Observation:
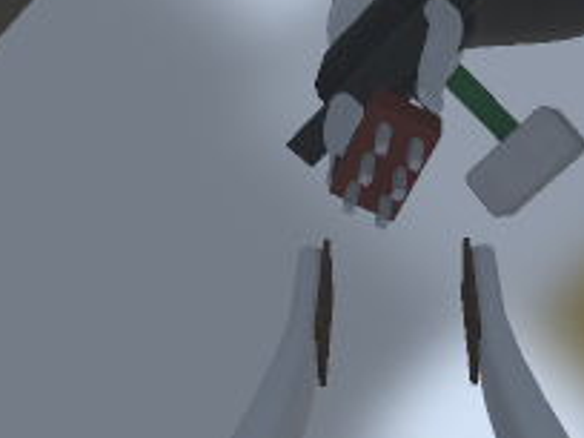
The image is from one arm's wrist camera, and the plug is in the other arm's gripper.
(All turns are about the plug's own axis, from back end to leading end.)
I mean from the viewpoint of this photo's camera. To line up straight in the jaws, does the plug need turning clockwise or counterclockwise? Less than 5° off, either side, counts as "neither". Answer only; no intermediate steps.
clockwise
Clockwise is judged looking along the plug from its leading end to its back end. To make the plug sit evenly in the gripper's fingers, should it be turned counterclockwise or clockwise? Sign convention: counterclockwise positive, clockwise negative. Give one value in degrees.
-17
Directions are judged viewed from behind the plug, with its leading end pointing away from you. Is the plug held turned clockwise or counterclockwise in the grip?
clockwise
